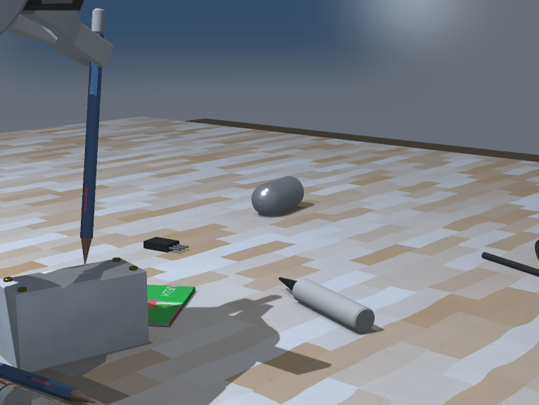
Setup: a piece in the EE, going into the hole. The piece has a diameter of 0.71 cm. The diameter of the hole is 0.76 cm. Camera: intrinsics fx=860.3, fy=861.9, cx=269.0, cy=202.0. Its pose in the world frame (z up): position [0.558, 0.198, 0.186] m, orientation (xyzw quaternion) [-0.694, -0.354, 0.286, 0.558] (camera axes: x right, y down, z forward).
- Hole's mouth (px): [85, 274]
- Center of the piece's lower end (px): [85, 263]
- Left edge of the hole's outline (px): [78, 274]
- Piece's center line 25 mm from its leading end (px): [87, 218]
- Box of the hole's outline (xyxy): [78, 272, 92, 276]
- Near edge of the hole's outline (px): [85, 276]
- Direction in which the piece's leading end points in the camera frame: [-0.04, 1.00, -0.07]
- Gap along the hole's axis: 6.5 mm
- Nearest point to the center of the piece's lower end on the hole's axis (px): [84, 263]
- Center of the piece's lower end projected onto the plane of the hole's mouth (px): [85, 275]
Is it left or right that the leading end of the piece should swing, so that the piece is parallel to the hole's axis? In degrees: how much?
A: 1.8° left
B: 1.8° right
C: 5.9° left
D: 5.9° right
D
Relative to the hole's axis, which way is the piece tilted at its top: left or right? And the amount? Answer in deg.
5.9° right
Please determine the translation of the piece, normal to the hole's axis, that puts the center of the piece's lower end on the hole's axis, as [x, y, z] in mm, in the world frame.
[-1.5, 0.5, 0.0]
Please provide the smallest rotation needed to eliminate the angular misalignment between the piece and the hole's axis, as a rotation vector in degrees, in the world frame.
[12, 12, 0]
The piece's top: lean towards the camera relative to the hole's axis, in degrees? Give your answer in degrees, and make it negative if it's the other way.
-15.7
